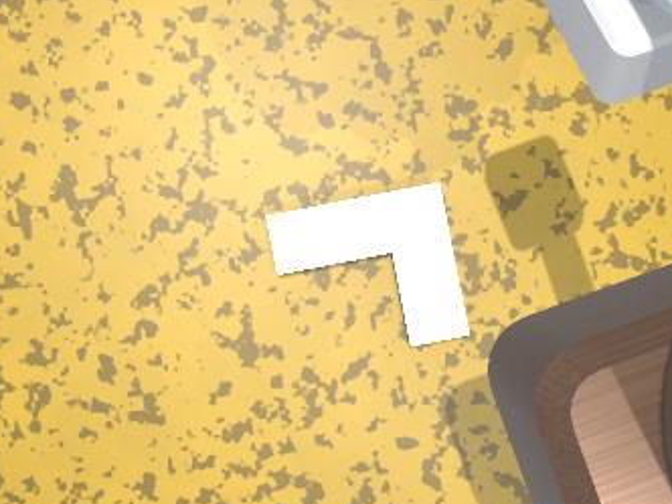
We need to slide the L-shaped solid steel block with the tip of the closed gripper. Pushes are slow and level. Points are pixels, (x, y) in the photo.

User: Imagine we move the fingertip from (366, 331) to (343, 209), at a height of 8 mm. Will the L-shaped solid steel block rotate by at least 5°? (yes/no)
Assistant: yes

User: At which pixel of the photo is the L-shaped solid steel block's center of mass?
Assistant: (382, 250)

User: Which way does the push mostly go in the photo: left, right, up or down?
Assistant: up
